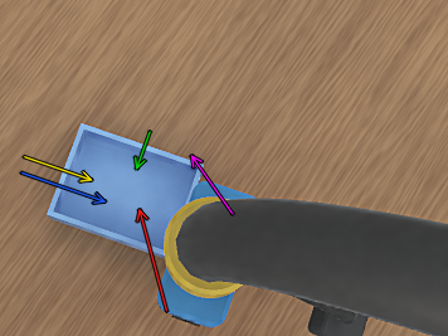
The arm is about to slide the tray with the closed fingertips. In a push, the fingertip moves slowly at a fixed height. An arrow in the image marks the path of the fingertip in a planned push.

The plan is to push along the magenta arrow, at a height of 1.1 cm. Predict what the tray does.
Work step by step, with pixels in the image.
The push goes from (232, 213) to (191, 156).
In the image, it goes mostly up.
The center of mass is at (126, 193).
The push's line passes right of the center of mass.
Pushing up, right of the center of mass, turns it counterclockwise.
Answer: It slides, and turns counterclockwise by about 20° (seen from above).
